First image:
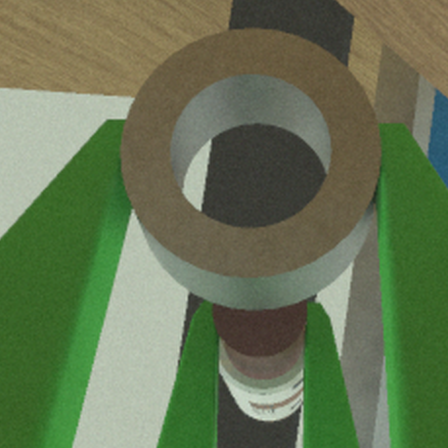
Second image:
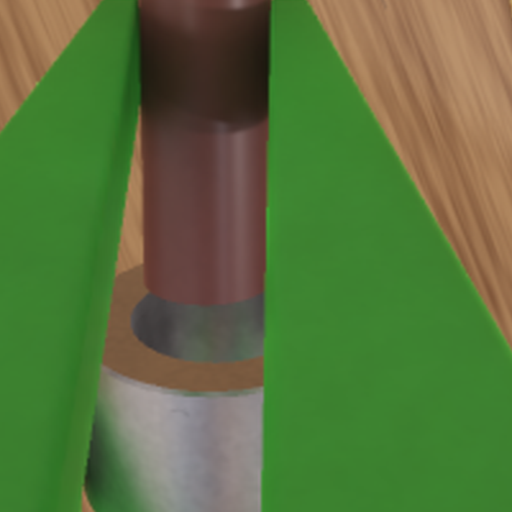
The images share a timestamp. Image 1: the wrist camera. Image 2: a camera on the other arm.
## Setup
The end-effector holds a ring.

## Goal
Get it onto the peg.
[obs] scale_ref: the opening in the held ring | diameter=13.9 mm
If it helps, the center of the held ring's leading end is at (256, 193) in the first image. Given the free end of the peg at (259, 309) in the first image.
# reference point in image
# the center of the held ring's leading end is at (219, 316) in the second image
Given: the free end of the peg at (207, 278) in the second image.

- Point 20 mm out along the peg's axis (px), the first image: (256, 284)
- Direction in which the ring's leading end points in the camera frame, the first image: [0.00, 0.31, 0.95]
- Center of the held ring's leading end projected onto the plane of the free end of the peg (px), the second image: (218, 225)
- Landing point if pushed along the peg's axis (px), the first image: (257, 206)
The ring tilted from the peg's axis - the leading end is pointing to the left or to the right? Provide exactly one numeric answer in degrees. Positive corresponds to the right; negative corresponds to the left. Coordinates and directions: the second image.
-1.3
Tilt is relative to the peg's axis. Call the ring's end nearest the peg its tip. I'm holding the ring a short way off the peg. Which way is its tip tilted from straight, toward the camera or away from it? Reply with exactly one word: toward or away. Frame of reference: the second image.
toward
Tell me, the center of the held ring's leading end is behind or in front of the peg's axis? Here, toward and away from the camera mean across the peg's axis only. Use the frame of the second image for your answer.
Behind
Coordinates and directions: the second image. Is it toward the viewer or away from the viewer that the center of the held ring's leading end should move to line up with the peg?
Toward
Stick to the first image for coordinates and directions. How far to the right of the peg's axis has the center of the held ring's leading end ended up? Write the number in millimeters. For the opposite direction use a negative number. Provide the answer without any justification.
-0.3
